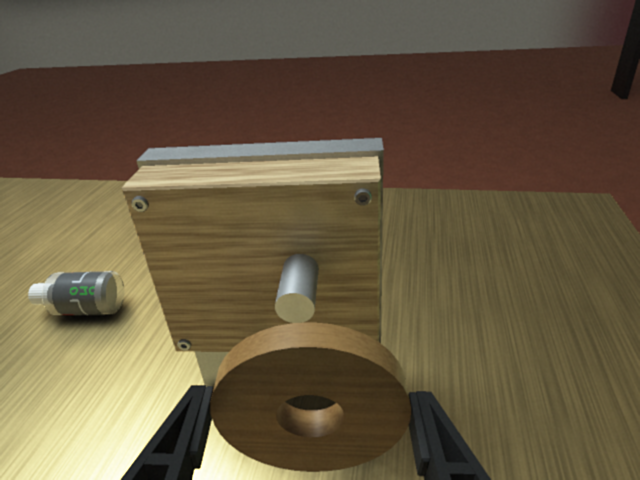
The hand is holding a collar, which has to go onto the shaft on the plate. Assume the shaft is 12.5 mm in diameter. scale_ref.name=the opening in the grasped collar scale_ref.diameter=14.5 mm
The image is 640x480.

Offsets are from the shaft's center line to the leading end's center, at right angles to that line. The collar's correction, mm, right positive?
-7.0 mm
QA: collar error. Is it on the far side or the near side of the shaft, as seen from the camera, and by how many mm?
Near side, 12.0 mm
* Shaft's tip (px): (294, 308)
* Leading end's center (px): (310, 390)
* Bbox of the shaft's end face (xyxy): [274, 293, 314, 323]
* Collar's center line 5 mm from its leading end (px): (310, 409)
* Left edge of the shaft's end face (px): (274, 305)
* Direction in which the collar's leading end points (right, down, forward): [0.02, -0.55, 0.83]
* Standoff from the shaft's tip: 39.6 mm
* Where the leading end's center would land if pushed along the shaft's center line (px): (321, 281)
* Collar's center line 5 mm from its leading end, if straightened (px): (309, 409)
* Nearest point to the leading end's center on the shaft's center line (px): (276, 418)
